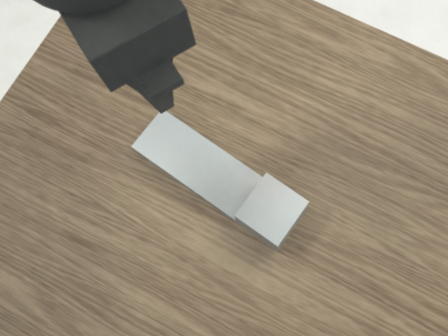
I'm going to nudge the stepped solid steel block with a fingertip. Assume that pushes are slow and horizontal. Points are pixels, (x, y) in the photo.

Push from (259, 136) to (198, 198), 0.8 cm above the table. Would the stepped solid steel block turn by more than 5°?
Yes.
